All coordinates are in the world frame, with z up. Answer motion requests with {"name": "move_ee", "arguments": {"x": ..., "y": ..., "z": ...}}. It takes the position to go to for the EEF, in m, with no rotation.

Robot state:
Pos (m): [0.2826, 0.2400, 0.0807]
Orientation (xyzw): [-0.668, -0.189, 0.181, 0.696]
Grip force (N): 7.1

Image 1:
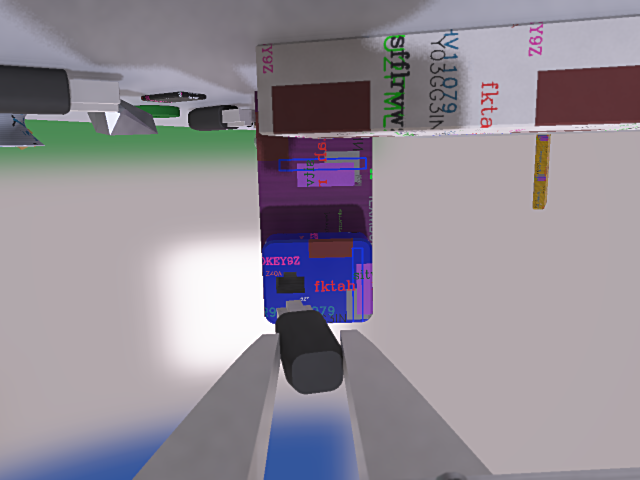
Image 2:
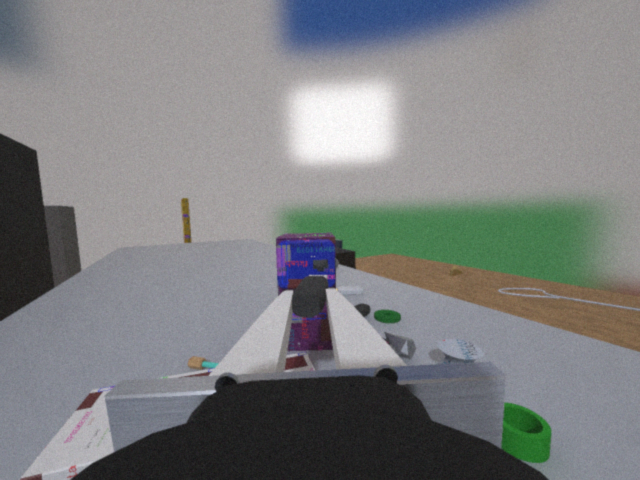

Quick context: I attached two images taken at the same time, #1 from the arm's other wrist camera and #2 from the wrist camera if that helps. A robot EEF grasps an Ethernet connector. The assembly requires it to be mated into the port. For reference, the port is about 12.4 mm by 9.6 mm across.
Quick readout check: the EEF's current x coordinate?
0.2826

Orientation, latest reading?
[-0.668, -0.189, 0.181, 0.696]

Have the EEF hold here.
{"name": "move_ee", "arguments": {"x": 0.2826, "y": 0.2400, "z": 0.0807}}
